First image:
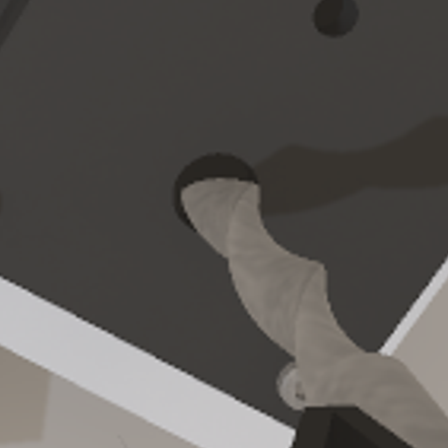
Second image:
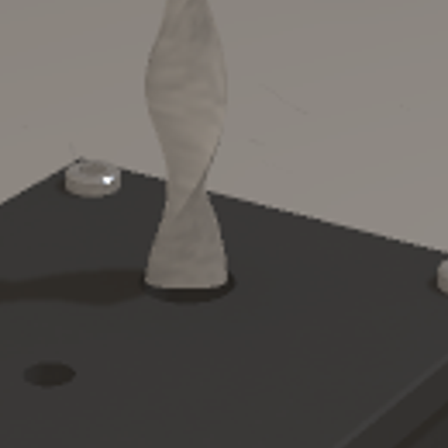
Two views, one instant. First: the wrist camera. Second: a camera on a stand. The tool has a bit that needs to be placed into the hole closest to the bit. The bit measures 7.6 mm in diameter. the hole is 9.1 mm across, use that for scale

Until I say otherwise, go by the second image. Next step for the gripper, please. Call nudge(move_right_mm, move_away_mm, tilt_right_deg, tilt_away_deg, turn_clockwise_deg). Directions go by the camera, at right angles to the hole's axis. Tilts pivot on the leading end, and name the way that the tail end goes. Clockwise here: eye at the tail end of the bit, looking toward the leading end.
nudge(0.1, 0.1, 0, 0, 0)
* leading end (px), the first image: (217, 193)
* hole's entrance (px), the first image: (215, 194)
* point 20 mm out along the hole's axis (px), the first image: (275, 276)
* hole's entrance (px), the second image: (187, 282)
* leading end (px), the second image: (186, 281)
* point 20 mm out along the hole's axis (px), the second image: (186, 79)
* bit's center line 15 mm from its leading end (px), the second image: (186, 130)
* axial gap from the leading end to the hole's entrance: 0.1 mm
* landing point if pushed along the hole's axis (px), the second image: (186, 282)
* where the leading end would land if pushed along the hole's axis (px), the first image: (216, 193)
